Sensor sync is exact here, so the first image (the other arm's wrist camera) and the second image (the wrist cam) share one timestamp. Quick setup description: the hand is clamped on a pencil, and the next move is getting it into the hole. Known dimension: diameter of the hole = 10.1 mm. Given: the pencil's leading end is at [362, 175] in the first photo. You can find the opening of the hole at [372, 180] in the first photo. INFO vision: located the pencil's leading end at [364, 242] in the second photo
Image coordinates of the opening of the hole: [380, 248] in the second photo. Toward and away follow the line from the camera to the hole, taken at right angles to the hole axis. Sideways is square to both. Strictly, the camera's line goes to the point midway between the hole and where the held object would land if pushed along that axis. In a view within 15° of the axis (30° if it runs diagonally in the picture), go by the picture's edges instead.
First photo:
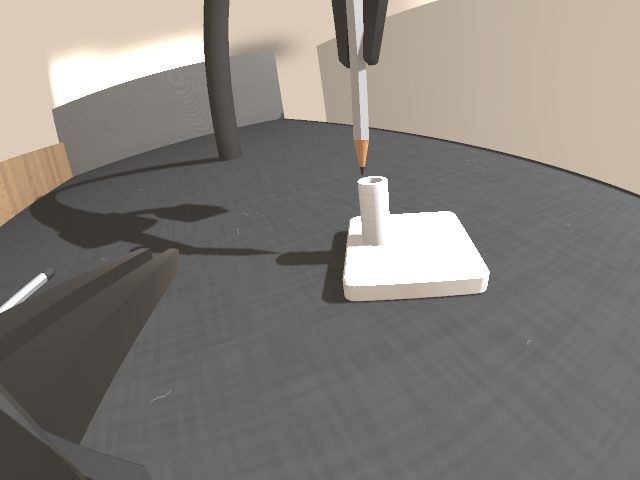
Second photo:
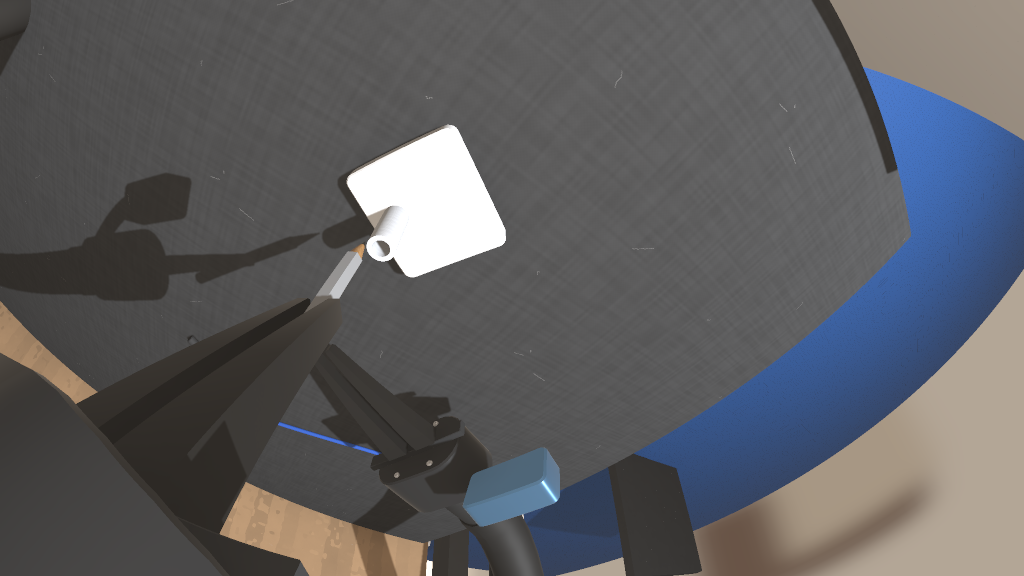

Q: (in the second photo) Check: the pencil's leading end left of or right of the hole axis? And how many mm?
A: Left, 9.1 mm

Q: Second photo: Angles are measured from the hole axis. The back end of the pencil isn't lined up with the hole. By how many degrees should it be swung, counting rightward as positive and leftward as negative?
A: +3.1°

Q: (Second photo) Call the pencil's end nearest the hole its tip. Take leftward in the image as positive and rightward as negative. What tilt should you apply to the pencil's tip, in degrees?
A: 3.1°

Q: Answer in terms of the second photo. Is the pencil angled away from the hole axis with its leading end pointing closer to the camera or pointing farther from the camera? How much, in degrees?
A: Farther, 6.5 deg

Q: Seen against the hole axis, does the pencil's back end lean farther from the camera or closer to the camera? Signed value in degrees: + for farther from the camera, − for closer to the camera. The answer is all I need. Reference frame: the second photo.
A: -6.5
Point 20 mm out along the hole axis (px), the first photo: [369, 143]
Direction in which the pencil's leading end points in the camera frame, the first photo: [0.05, 0.93, 0.36]
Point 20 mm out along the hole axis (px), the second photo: [370, 271]
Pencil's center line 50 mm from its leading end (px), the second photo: [330, 293]
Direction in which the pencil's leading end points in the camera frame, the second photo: [-0.04, -0.51, 0.86]
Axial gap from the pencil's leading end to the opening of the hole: 1.1 mm
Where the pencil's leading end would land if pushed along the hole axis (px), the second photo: [365, 241]
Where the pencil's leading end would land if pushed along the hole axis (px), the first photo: [362, 177]

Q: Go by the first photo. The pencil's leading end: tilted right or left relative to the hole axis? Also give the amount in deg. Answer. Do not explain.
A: Left, 3.7 deg

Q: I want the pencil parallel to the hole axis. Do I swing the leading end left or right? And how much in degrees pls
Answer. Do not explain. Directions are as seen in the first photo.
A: Right, 3.7 deg
